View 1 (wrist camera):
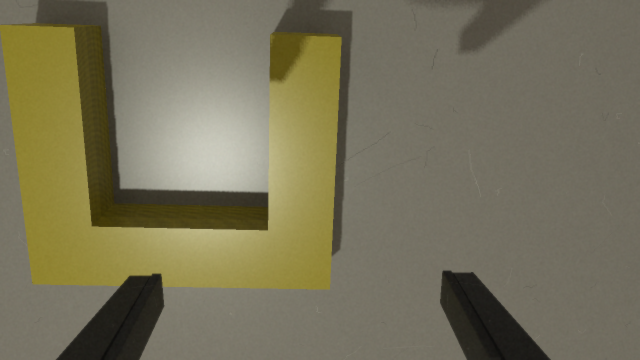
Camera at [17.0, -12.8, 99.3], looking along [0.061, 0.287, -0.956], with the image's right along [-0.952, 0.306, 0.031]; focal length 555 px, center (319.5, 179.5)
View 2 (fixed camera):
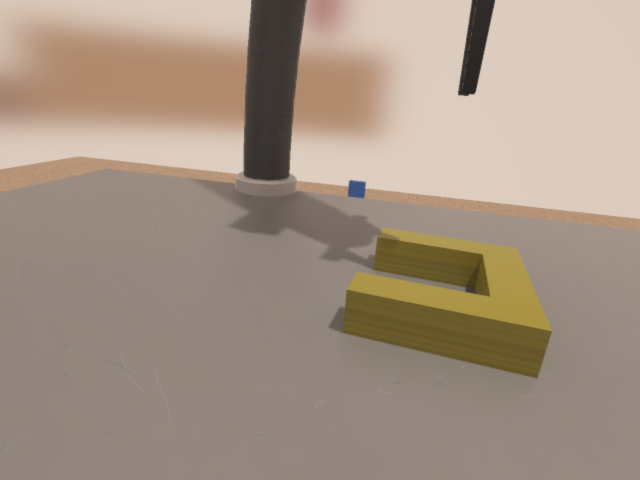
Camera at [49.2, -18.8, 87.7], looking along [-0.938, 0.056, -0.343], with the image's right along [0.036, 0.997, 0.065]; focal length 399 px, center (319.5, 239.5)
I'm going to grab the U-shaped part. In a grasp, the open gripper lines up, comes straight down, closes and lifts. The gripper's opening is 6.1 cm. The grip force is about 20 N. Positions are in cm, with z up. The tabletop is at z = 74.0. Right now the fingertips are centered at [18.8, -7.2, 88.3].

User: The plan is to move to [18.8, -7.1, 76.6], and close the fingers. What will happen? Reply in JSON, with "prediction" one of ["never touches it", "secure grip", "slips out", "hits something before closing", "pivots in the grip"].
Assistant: {"prediction": "secure grip"}

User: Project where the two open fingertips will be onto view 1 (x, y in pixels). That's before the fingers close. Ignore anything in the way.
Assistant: [231, 157] and [376, 157]

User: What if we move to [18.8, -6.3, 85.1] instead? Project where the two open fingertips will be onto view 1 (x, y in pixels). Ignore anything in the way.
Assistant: [203, 260] and [420, 258]

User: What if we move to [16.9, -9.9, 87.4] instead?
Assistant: [209, 138] and [486, 137]

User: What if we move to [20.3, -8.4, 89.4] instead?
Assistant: [59, 284] and [370, 281]

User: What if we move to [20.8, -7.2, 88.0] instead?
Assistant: [84, 308] and [353, 304]
